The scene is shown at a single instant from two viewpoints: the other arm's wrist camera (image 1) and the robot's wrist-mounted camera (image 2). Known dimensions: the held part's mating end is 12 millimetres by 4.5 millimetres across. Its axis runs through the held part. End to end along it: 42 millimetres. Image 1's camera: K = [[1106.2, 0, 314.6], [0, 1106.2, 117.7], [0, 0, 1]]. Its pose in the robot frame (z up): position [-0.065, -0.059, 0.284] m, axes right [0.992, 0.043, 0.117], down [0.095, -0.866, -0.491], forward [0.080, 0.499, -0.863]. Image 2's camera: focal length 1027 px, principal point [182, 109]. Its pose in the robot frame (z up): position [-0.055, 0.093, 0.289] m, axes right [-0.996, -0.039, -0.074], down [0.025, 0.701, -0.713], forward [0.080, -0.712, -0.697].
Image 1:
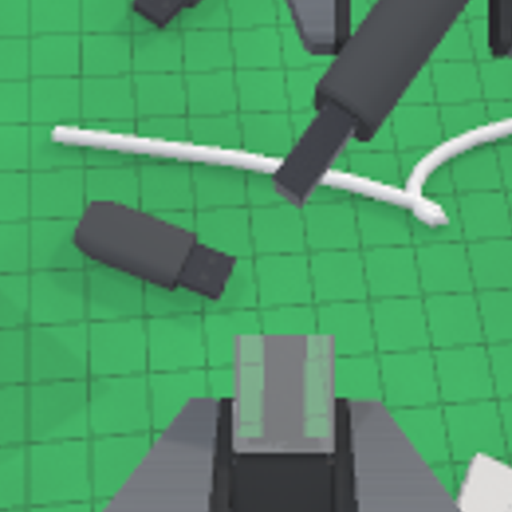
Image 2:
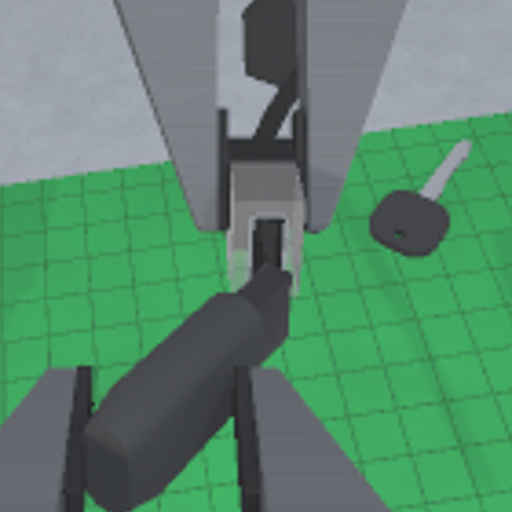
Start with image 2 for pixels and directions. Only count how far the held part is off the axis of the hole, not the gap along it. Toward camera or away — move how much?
2 mm away from the camera.

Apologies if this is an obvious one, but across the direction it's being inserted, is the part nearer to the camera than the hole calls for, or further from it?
nearer

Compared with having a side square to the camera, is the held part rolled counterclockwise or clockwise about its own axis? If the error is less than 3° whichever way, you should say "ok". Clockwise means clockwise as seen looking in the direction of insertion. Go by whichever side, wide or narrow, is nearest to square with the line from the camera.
Counterclockwise

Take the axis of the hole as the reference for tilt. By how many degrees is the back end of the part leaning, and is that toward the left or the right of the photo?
34.2°, toward the left.

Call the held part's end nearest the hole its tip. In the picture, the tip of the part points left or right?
right

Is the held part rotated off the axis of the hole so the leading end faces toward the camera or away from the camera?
Away

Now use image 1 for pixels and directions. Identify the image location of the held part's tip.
[286, 194]

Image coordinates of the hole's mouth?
[284, 334]

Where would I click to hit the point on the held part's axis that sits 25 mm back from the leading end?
[399, 36]

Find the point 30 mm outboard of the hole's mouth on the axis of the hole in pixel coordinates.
[287, 98]

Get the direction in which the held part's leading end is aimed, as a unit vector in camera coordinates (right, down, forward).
[-0.58, 0.80, -0.17]

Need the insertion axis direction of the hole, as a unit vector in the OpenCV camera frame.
[0.00, 0.98, -0.19]

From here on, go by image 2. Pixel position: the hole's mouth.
[267, 249]

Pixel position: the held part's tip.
[277, 300]

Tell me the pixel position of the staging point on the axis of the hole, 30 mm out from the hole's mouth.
[285, 368]

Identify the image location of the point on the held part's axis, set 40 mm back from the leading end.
[116, 460]

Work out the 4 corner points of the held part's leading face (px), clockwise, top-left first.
[267, 262], [293, 272], [288, 337], [263, 327]

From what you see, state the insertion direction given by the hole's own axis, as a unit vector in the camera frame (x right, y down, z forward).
[-0.01, -0.43, 0.90]

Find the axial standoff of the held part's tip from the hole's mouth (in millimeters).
17 mm

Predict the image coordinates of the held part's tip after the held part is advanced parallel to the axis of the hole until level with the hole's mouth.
[268, 238]

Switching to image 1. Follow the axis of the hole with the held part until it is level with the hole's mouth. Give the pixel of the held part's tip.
[285, 334]
